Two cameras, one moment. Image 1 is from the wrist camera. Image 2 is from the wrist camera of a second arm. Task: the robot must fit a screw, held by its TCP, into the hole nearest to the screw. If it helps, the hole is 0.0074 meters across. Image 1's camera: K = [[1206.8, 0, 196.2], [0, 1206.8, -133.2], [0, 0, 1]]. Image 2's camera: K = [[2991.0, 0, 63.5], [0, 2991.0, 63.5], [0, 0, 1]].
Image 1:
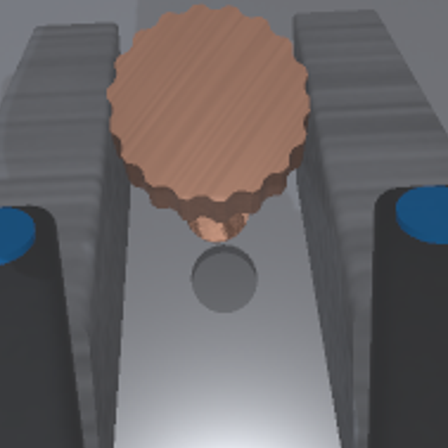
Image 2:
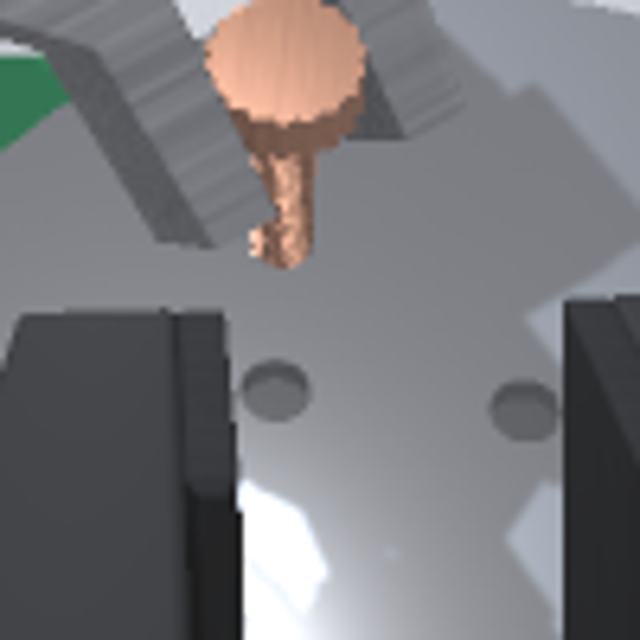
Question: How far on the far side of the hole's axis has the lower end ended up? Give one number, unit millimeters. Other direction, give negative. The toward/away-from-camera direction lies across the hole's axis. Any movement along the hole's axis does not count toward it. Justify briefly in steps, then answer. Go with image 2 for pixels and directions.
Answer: Lower end at (282, 243), hole at (275, 390)
Gap along the axis ≈ 28.6 mm
Pushed straight in, it lands at (280, 389)
Its miss has a component of 1.9 px to the far side
Scale that way ≈ 8.38 px/mm
Offset = 1.9 / 8.38 = 0.2 mm
=> 0.2

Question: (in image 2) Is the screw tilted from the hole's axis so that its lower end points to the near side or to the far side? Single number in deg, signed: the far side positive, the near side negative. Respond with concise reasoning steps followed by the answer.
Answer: If it were straight, the screw would be seen about 32° from end-on
It's seen about 33° from end-on
Its top leans 33 - 32 = 1° to the far side, so its lower end points to the near side
=> -1
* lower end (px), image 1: (216, 211)
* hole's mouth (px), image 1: (224, 278)
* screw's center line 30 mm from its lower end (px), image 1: (208, 101)
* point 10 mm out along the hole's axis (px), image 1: (223, 258)
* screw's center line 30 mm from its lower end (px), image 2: (285, 61)
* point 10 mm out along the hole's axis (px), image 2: (276, 342)
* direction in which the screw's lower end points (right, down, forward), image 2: [0.05, 0.59, 0.81]
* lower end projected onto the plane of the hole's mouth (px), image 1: (219, 277)
